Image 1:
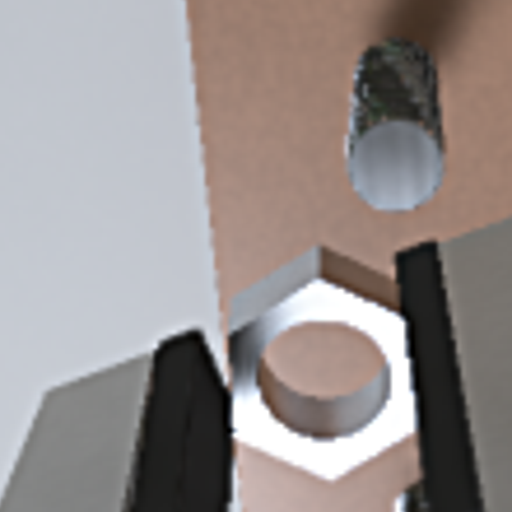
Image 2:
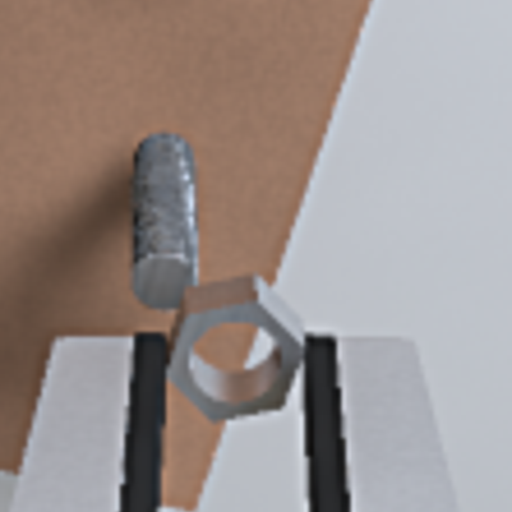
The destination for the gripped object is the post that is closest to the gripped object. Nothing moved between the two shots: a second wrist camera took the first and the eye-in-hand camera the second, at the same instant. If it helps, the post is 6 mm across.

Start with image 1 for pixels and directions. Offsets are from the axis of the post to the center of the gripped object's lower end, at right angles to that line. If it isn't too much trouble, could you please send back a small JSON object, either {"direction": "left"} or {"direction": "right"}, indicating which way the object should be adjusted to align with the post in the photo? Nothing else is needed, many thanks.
{"direction": "right"}
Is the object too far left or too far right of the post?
left
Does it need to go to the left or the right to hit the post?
right
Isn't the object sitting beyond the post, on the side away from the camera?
Yes
